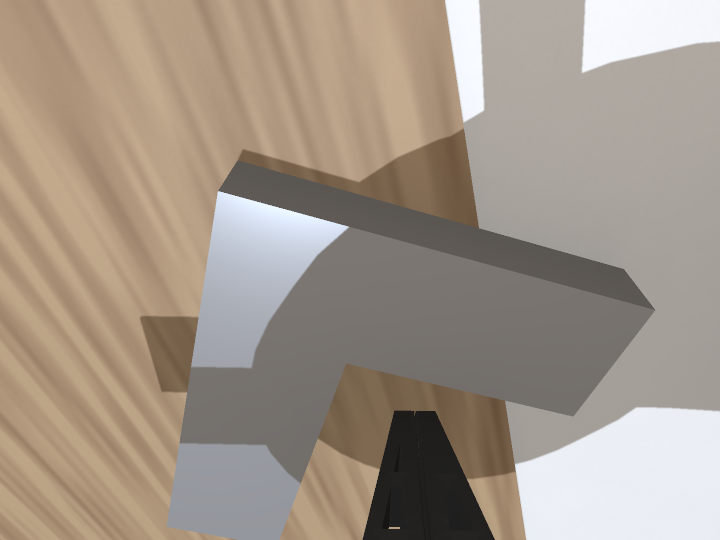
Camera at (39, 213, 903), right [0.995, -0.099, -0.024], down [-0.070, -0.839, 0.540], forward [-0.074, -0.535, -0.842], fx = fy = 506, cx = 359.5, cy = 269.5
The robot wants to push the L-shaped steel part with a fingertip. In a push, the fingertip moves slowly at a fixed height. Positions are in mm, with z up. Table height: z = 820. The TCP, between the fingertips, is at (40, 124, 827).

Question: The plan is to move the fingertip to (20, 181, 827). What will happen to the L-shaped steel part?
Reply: It slides, and turns counterclockwise by about 30° (seen from above).

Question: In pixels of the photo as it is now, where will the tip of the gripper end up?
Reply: (276, 190)

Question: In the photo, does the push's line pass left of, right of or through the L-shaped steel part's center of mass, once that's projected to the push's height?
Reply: Right of it
